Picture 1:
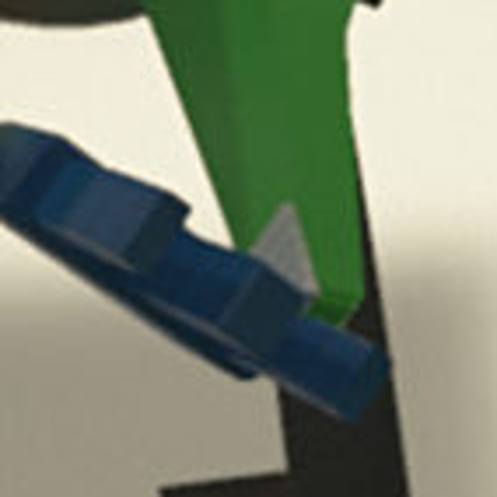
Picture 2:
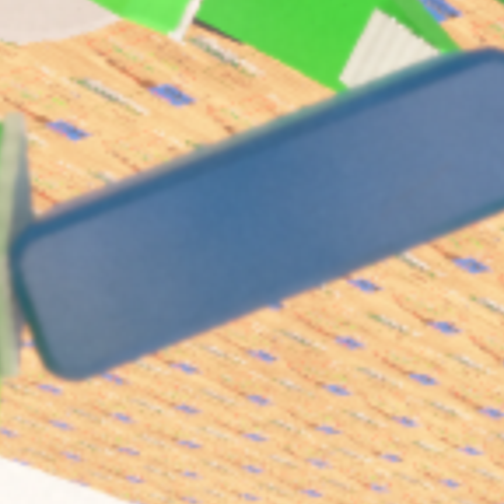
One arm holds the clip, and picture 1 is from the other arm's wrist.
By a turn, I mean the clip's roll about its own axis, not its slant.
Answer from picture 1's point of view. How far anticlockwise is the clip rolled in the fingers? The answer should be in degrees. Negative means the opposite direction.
-19
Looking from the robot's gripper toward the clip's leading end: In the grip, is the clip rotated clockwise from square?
No
